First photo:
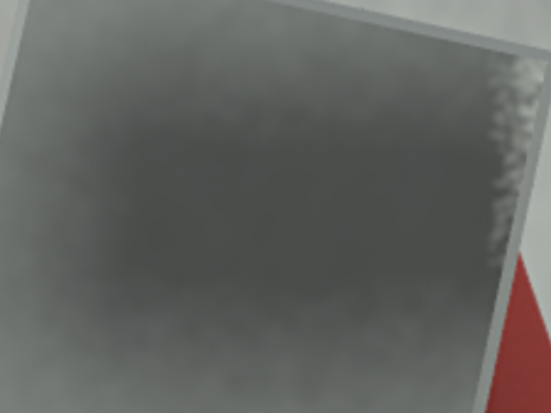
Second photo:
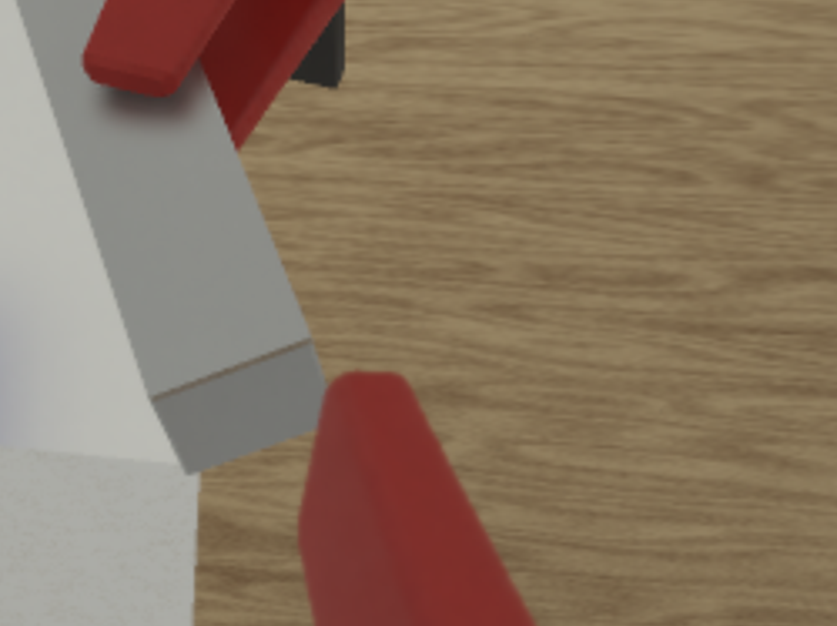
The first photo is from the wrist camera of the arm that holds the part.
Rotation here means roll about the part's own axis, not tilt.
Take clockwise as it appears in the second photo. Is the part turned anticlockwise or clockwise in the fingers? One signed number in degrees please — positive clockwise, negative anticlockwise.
-10

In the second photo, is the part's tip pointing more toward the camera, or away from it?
toward

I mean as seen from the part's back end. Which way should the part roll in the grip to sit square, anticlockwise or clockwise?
anticlockwise

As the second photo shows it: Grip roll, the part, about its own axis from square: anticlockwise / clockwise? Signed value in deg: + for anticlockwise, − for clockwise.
+10

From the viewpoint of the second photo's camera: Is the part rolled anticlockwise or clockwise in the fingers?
anticlockwise
